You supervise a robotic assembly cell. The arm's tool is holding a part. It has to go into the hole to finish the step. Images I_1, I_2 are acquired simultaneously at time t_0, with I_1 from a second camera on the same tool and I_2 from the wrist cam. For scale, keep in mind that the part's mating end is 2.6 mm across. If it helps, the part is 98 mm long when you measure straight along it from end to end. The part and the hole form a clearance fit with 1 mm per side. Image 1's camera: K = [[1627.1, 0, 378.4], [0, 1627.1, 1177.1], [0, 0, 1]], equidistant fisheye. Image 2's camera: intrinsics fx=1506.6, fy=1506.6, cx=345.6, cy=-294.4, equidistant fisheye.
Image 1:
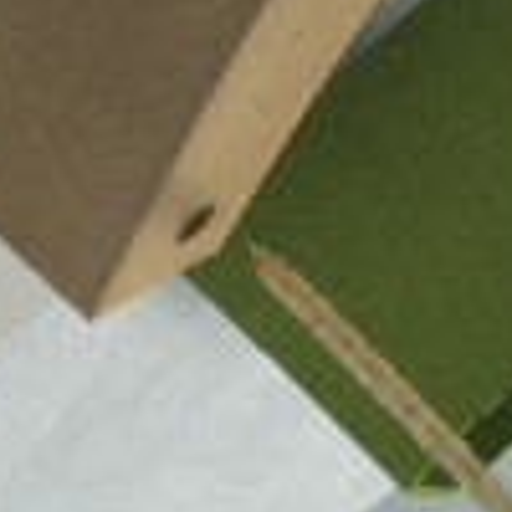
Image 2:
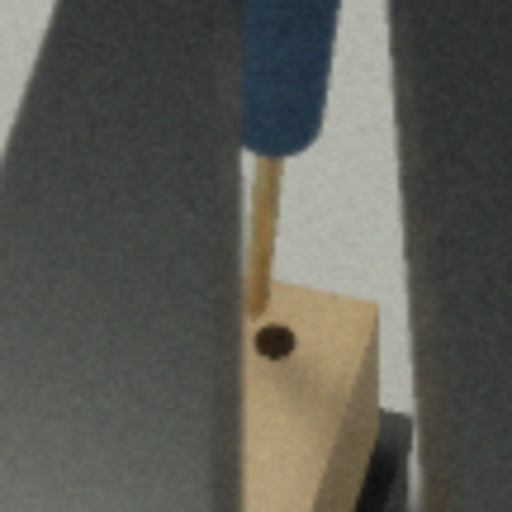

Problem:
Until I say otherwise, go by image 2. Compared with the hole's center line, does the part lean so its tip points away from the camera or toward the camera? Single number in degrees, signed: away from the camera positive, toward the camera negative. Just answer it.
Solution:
8

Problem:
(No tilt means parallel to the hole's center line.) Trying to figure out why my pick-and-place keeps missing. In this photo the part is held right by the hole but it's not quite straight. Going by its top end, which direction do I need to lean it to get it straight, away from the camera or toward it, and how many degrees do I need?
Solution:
Away from the camera, 8°

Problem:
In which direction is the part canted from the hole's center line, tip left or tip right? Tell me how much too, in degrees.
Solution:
5 degrees left
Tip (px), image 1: [245, 244]
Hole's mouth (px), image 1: [195, 224]
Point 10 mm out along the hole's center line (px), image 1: [280, 303]
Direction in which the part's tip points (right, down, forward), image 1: [-0.65, -0.76, -0.05]
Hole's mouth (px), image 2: [274, 341]
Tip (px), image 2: [254, 319]
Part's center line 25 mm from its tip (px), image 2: [265, 200]
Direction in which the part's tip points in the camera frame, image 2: [-0.09, 0.75, 0.66]
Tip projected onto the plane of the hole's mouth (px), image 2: [256, 340]
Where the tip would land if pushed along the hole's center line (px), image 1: [212, 213]
